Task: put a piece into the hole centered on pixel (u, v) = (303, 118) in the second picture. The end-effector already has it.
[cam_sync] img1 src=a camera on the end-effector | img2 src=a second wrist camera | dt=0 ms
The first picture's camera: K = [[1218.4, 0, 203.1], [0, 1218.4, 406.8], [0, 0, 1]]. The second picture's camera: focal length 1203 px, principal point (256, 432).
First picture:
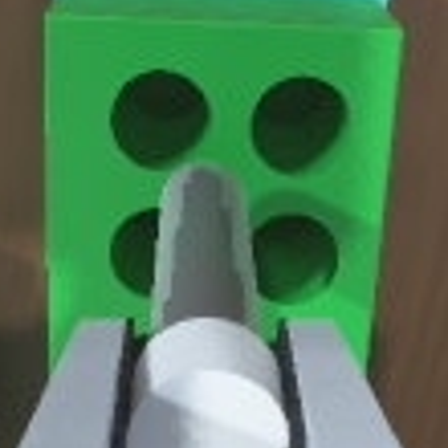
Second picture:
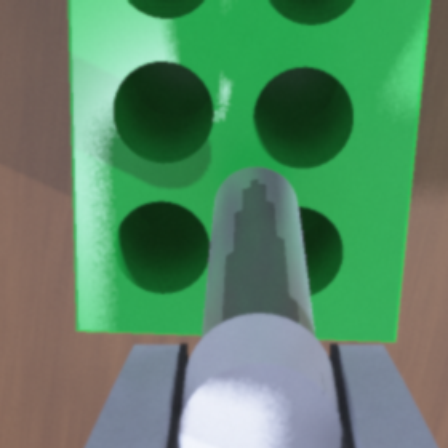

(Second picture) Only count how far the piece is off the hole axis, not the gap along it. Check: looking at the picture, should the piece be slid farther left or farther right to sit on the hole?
Farther right
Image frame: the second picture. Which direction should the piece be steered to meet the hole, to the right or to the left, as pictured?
It should be steered to the right.
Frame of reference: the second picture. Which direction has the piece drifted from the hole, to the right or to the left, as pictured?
It has drifted to the left.
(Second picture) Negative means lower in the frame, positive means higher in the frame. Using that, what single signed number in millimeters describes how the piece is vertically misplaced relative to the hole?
-13.5 mm
